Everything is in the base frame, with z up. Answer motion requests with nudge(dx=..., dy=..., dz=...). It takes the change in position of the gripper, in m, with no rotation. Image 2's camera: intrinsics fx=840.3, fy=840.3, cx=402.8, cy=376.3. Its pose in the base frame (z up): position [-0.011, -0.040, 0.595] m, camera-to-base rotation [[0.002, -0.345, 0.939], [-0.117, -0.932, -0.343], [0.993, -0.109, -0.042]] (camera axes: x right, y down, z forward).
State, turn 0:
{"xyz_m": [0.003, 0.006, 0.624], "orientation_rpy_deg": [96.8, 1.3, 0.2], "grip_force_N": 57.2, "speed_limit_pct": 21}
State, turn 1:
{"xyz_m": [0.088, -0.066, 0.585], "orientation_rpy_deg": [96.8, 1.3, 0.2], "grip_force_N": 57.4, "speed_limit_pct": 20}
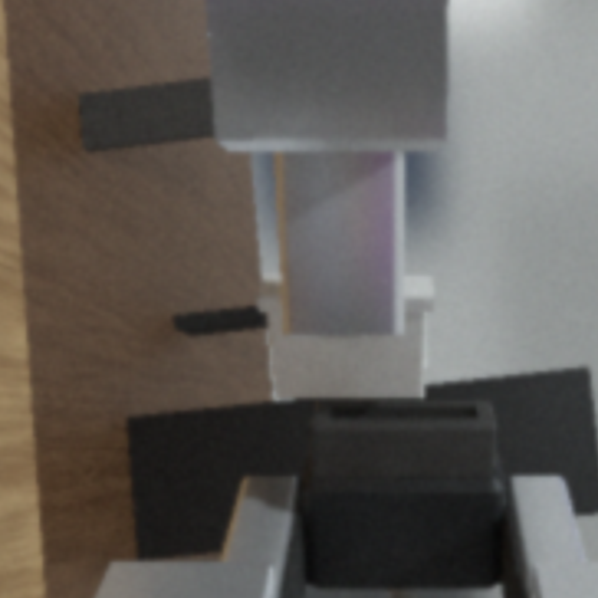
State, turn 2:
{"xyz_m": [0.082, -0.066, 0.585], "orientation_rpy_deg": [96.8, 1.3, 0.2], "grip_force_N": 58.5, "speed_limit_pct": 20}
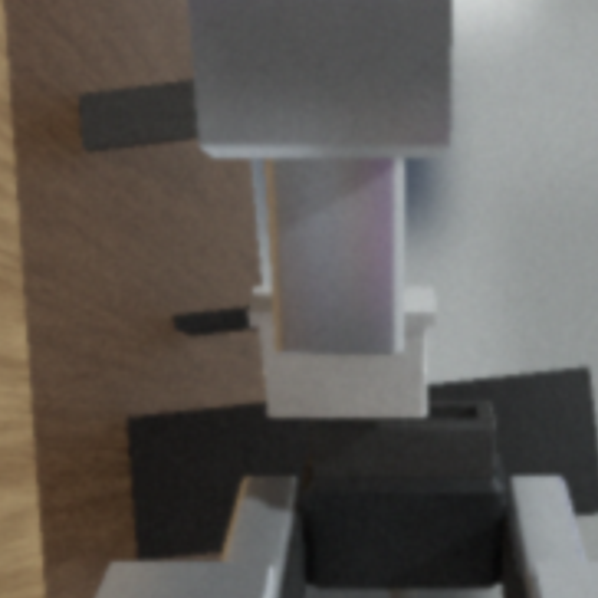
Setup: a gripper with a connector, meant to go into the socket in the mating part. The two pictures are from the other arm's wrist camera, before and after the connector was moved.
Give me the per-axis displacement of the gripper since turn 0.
[0.079, -0.072, -0.039]
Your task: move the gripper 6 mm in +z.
nudge(dx=0.000, dy=0.000, dz=0.006)
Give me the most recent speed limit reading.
20%
